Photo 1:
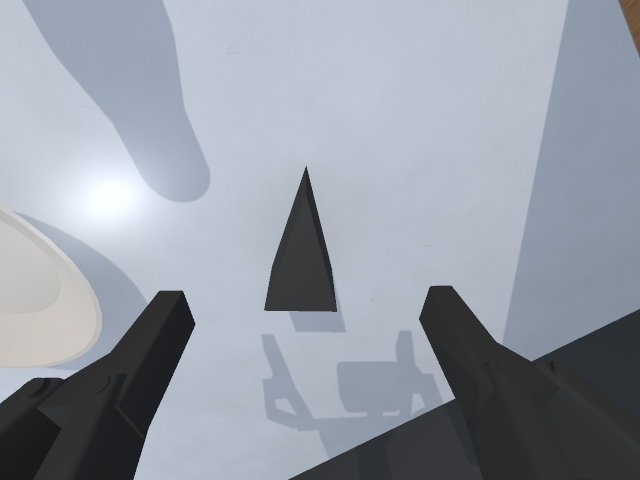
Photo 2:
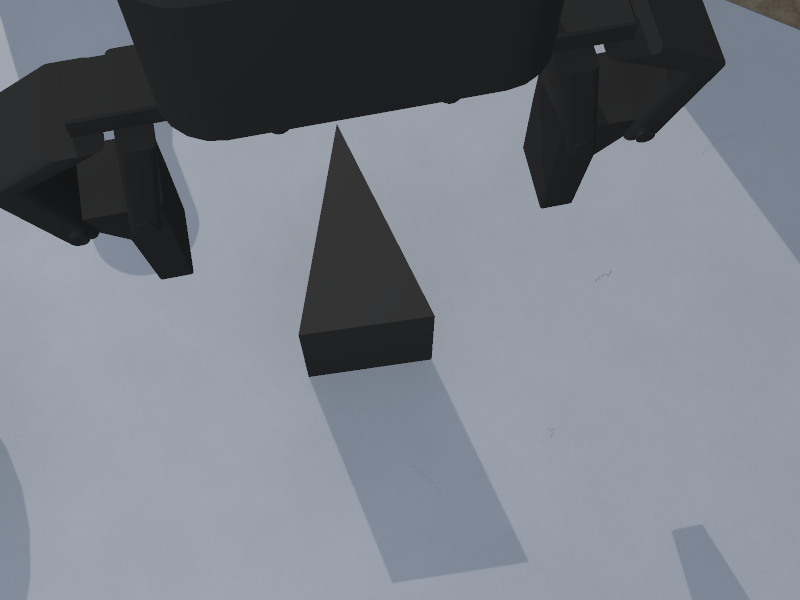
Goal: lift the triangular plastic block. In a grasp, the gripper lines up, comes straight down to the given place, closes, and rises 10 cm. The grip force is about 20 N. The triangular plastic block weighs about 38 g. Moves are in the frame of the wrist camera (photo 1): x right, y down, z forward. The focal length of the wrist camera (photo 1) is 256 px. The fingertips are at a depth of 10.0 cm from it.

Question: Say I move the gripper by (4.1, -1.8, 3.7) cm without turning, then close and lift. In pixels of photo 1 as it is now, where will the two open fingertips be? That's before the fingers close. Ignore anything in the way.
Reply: (303, 256) and (472, 254)

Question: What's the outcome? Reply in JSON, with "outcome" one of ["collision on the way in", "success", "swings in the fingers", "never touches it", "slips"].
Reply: {"outcome": "collision on the way in"}

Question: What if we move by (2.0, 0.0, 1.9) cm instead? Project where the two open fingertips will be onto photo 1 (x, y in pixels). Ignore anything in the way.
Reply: (255, 297) and (450, 293)

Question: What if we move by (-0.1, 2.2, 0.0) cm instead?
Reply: (187, 366) and (421, 359)
